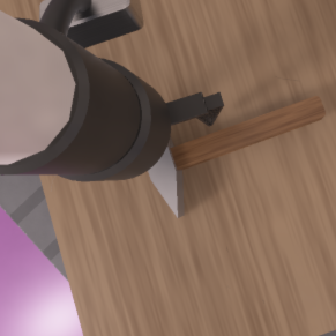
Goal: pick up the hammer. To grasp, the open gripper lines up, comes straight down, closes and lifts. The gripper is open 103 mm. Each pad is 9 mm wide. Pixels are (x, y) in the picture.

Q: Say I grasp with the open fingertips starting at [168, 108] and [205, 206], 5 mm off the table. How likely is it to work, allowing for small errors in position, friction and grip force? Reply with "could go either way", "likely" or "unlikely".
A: likely
